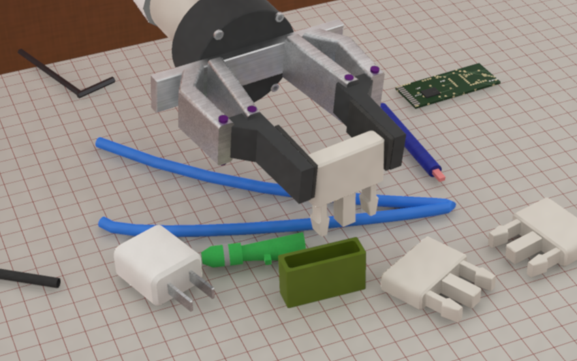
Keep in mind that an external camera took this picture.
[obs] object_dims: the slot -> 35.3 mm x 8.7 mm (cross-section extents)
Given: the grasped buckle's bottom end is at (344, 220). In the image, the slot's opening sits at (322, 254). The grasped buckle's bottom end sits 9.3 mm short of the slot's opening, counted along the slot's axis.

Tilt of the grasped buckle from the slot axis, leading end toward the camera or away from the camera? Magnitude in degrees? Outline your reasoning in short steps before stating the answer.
Leading end at (344, 220)
30 mm back along its center line: (344, 168)
If it were straight, that would be at (344, 169)
The difference has a component of 0.2 px away from the camera
At about 1.31 px/mm, that's 0.2 / 1.31 = 0.2 mm
Its upper end leans asin(0.2 / 30) = 0° that way
So: 0 degrees

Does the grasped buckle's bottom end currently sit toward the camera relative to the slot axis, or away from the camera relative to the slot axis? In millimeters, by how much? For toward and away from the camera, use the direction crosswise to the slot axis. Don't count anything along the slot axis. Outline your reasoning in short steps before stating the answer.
Leading end at (344, 220), slot at (322, 254)
Gap along the axis ≈ 9.3 mm
Pushed straight in, it lands at (344, 236)
Its miss has a component of 17.9 px away from the camera
Scale that way ≈ 1.37 px/mm
Offset = 17.9 / 1.37 = 13.1 mm
So: away, 13.1 mm

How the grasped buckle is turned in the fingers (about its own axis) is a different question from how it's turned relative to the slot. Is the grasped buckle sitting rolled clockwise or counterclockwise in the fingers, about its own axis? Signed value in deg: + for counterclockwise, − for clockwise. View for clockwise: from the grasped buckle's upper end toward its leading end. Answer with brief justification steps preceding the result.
Across its leading end, its midline runs from (316, 232) to (371, 209)
Square in the fingers, that would run from (316, 232) to (371, 209)
So it's rolled about 0°
So: 0

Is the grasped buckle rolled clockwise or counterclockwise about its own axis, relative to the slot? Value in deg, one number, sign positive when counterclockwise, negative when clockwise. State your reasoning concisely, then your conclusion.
Across its leading end, its midline runs from (316, 232) to (371, 209)
Matched to the slot, that would run from (313, 227) to (375, 213)
So it's rolled about 14° counterclockwise
So: 14
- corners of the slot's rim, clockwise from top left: (283, 257), (354, 240), (361, 251), (289, 268)
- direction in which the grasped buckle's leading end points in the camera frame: [0.01, 0.80, 0.60]
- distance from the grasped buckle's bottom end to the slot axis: 16.7 mm
